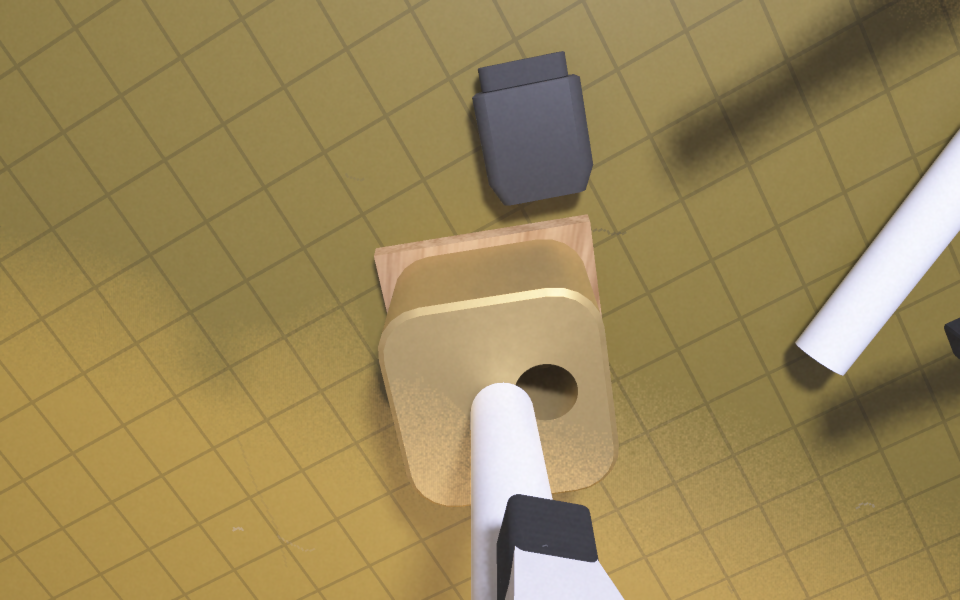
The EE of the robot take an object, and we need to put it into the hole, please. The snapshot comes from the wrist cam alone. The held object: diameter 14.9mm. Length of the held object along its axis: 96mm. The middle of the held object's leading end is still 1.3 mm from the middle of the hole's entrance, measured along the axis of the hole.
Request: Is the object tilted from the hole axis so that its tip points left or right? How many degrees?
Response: left, 1.9°
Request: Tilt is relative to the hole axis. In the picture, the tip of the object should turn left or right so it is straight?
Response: right
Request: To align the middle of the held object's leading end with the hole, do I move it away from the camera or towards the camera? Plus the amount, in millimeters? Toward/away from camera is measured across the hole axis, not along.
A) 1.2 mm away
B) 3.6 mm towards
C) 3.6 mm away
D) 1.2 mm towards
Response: B
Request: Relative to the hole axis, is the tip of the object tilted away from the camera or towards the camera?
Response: away
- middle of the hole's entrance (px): [546, 392]
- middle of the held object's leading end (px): [502, 412]
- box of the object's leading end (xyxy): [470, 382, 533, 441]
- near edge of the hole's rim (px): [543, 364]
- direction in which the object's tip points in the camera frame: [-0.01, -0.23, 0.97]
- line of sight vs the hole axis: 29.4°
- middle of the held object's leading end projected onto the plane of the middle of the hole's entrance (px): [502, 409]
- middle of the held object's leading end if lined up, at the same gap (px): [546, 395]
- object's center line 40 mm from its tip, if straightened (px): [506, 519]
